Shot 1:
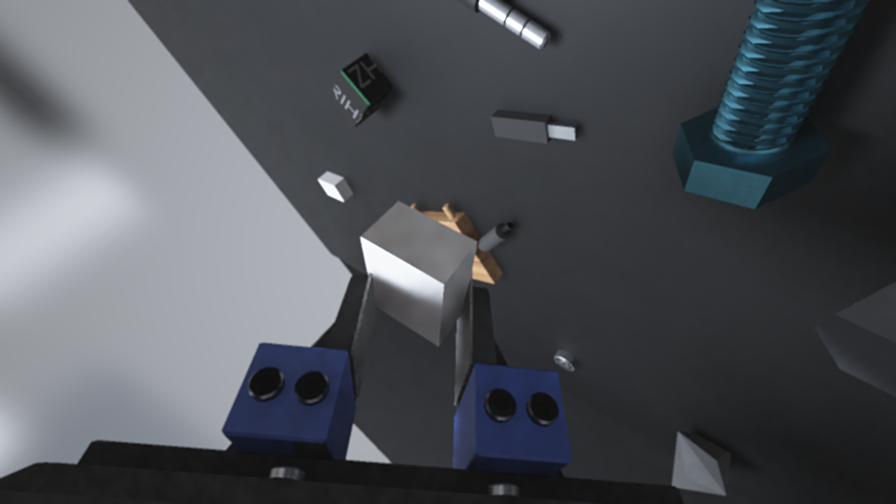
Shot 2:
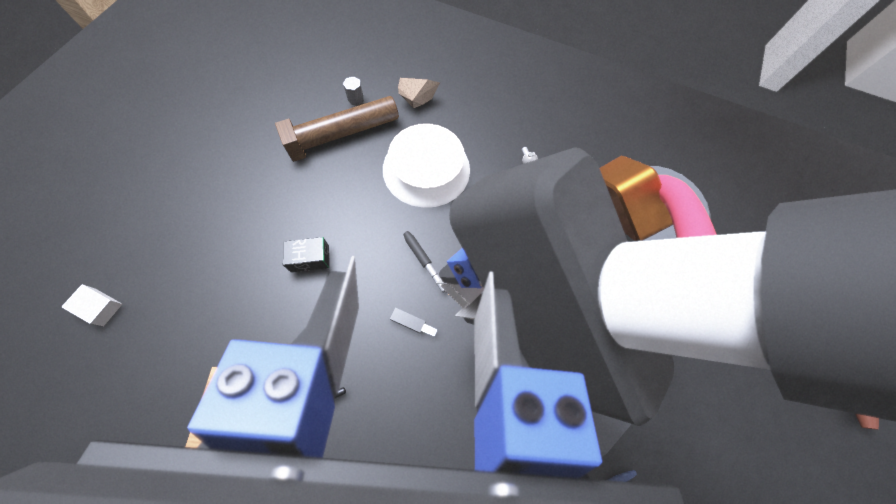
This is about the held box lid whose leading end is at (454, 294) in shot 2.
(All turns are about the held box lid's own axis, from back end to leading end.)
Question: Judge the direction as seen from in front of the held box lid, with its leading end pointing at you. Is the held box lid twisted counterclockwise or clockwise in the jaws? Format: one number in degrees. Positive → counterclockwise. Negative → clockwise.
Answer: 29.6
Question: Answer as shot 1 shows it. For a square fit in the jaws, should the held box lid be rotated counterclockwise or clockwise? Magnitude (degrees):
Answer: Counterclockwise, 29.6°
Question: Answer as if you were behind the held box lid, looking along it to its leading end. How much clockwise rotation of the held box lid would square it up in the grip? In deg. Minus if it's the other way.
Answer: -29.6
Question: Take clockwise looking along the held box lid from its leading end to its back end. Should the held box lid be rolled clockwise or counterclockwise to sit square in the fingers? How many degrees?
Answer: Clockwise, 29.6°
